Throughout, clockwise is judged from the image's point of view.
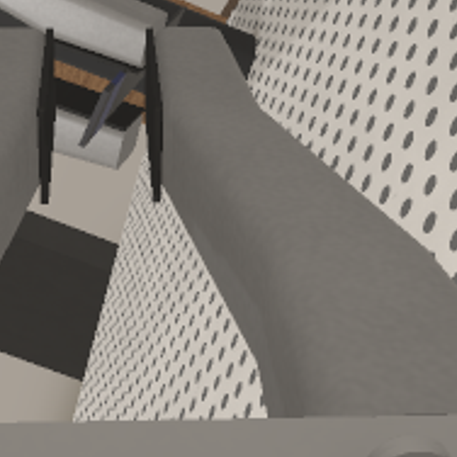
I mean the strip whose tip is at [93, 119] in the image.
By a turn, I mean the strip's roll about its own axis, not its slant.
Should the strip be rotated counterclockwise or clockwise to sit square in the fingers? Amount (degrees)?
11° counterclockwise
